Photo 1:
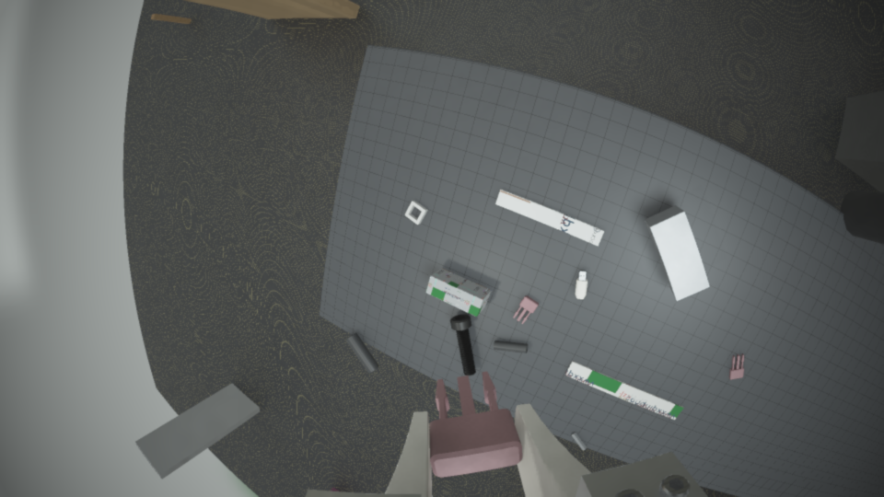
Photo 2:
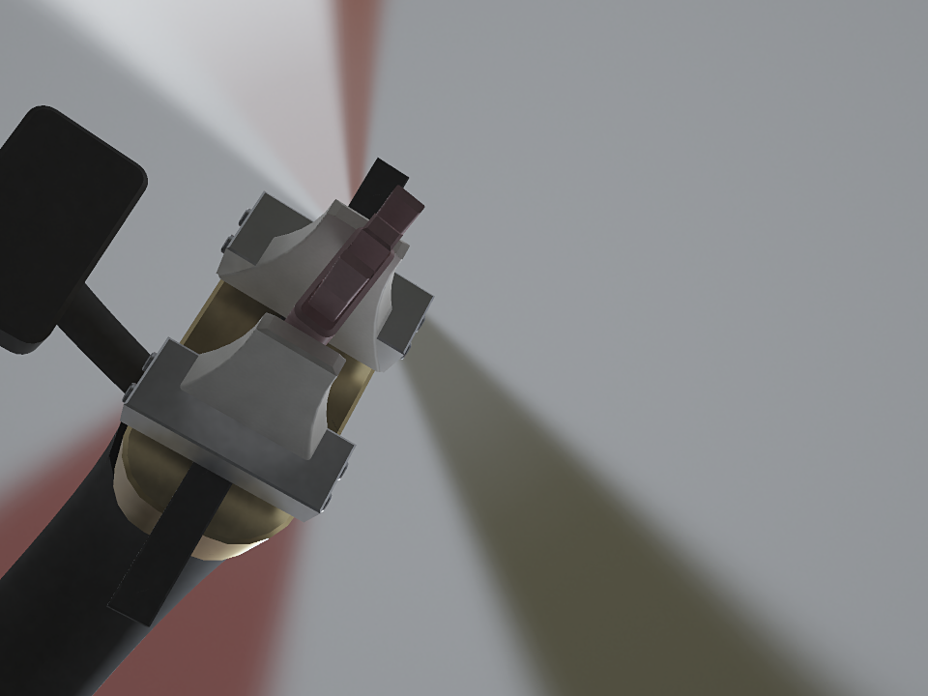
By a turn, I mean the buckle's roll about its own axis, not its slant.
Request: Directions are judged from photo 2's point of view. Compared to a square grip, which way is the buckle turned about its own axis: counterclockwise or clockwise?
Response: clockwise
